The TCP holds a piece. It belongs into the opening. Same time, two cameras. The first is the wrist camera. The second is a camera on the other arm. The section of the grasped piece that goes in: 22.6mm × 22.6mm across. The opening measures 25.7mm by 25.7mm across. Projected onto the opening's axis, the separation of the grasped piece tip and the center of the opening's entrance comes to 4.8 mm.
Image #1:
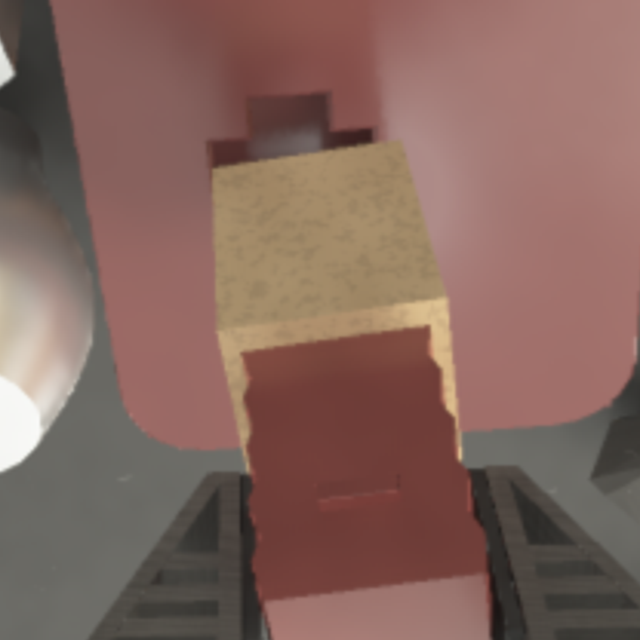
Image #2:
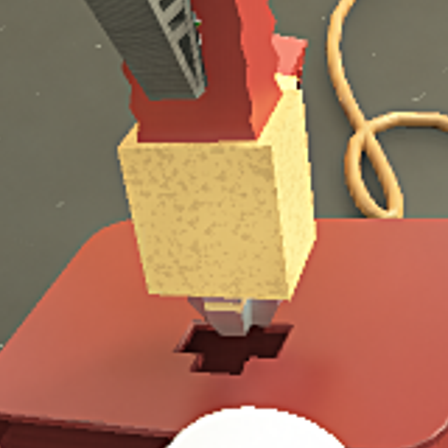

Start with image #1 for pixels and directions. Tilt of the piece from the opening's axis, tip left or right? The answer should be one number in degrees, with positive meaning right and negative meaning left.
-1

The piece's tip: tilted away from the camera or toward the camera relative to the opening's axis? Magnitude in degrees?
3° toward

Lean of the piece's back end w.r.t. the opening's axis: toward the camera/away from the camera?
away

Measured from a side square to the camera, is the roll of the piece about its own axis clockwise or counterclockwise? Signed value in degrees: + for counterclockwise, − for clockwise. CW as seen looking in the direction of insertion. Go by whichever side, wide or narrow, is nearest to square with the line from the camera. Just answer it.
0

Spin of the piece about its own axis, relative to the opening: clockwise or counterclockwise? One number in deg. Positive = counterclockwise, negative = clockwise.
4

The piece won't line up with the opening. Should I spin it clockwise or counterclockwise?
Spin it 4° clockwise.

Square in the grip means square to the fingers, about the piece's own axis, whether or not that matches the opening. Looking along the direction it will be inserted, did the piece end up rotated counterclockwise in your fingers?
Yes

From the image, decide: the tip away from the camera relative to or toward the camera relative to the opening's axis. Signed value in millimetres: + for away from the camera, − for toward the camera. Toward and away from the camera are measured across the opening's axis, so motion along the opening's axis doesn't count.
2.4

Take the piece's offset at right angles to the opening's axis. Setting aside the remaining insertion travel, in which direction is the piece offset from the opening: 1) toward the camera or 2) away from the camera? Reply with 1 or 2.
2

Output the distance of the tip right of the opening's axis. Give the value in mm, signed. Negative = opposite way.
2.5

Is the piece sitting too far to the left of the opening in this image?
No

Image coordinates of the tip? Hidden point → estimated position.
(312, 196)

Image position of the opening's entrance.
(294, 170)

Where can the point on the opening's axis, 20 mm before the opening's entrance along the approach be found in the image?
(300, 234)

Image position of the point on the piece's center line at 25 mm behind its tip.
(327, 289)

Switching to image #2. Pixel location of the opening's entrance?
(232, 338)

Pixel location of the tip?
(241, 317)

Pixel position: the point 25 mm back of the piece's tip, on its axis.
(227, 229)

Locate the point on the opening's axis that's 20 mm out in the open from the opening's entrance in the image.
(217, 271)

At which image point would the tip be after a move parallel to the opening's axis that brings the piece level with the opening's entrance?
(244, 332)

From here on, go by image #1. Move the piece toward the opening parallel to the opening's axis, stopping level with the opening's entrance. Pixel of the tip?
(311, 181)
